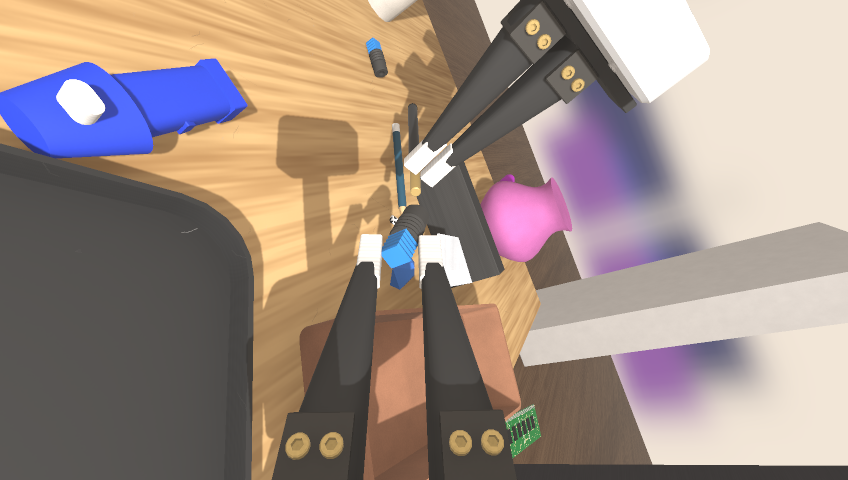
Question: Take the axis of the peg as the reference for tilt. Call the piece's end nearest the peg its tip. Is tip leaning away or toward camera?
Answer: away

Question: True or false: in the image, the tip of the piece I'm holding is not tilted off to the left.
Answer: True

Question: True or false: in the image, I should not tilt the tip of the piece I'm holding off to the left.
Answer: False
